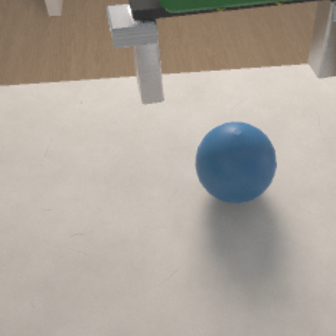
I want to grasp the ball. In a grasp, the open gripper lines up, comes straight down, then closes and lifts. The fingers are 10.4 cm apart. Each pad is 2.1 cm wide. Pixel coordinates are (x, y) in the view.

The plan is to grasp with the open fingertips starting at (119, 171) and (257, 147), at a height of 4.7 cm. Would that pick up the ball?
No.
